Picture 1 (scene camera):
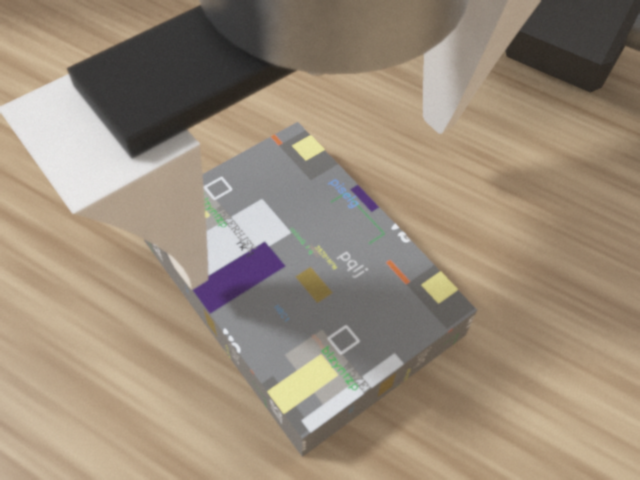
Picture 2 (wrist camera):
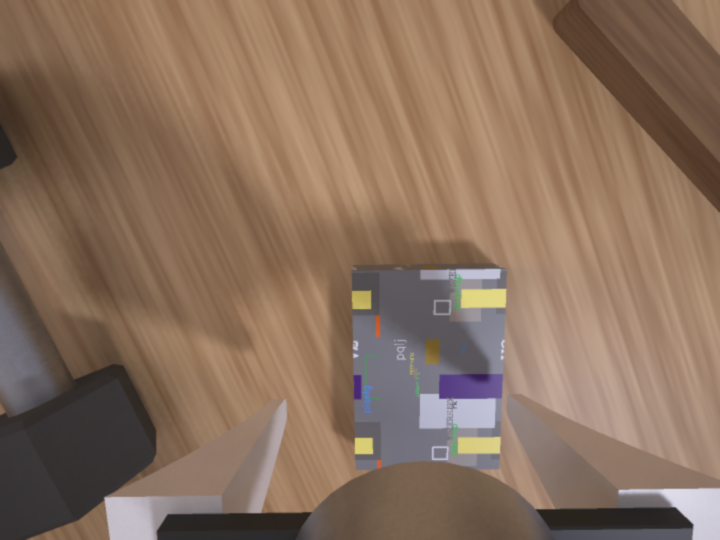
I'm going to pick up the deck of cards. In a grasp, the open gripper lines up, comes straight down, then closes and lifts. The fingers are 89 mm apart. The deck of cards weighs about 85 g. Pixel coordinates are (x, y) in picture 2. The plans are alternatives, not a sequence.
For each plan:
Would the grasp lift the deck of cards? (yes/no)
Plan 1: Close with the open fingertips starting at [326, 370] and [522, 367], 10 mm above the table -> yes
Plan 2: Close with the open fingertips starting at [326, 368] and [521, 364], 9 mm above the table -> yes
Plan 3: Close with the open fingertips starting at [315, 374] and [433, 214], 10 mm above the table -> no
